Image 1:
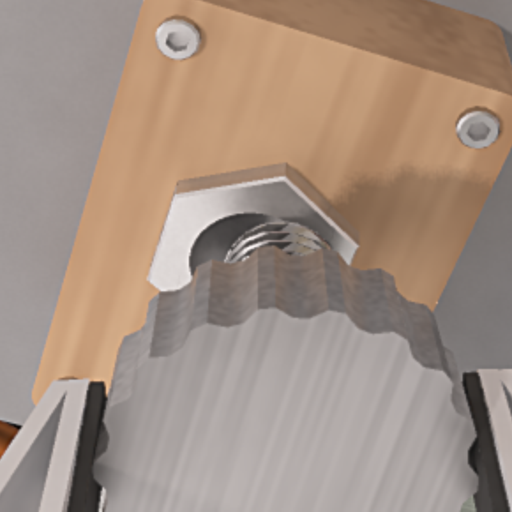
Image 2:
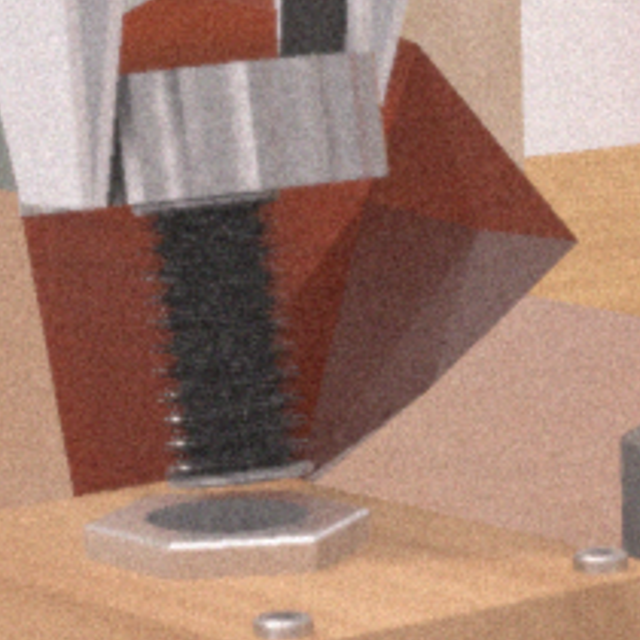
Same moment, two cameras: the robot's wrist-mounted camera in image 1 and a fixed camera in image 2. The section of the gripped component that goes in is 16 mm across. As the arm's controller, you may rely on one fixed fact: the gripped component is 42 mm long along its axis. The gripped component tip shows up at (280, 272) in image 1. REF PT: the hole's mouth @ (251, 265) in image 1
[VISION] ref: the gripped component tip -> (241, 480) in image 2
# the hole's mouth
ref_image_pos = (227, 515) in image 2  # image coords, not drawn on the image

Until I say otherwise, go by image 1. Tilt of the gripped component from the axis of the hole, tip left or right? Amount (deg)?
left, 3°

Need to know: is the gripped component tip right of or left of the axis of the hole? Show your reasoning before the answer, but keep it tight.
Tip at (280, 272), hole at (251, 265)
Gap along the axis ≈ 2.9 mm
Pushed straight in, it lands at (281, 259)
Its miss has a component of 29.1 px right
Scale that way ≈ 7.37 px/mm
Offset = 29.1 / 7.37 = 3.9 mm
So: right

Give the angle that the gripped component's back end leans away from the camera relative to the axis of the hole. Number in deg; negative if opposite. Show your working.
If it were straight, the gripped component would be seen about 37° from end-on
It's seen about 28° from end-on
Its back end leans 37 - 28 = 9° toward the camera, so its tip points away from the camera
So: -9

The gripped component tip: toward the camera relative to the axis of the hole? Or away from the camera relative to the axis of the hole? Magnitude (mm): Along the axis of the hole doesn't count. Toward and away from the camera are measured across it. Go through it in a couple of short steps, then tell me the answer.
Image 1: tip at (280, 272), hole at (251, 265)
Image 2: tip at (241, 480), hole at (227, 515)
Let g be the gap along the axis, d the offset away from image 1's camera, and s the offset to the right in image 1
s ≈ 3.9 mm
In image 1 it looks 0.5 mm out along the axis: 0.6 g + 0.8 d - 0.02 s = 0.5
In image 2 it looks 3.6 mm out along the axis: 0.98 g - 0.14 d + 0.16 s = 3.6
Solving: g = 2.8 mm, d = -1.4 mm
So: toward, 1.4 mm

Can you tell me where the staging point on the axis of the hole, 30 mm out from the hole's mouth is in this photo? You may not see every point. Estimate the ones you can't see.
(234, 424)

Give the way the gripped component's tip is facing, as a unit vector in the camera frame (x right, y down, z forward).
[-0.04, -0.33, 0.94]

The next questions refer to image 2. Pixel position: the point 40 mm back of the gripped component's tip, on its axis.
(193, 96)

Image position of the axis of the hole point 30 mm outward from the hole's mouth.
(216, 228)

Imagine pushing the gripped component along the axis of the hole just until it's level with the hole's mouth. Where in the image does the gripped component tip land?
(242, 507)

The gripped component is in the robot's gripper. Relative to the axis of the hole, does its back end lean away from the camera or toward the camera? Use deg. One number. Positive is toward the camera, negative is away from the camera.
-8
